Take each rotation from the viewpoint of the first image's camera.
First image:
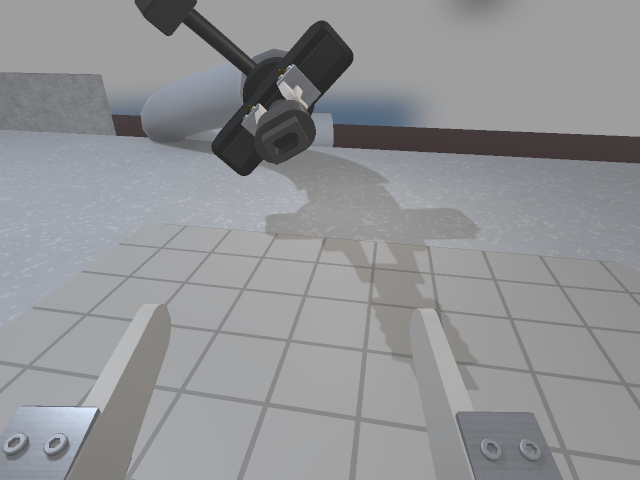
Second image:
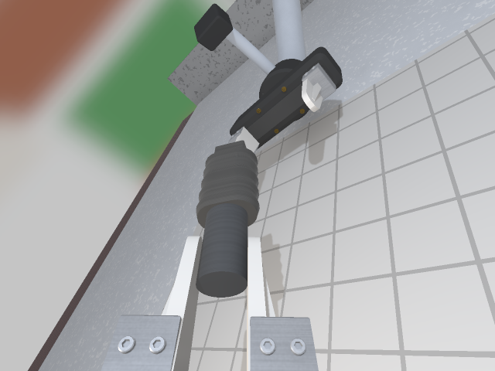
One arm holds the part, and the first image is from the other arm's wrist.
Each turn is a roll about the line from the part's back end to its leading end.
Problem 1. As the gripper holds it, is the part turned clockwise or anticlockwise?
Clockwise
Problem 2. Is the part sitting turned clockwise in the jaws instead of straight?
Yes
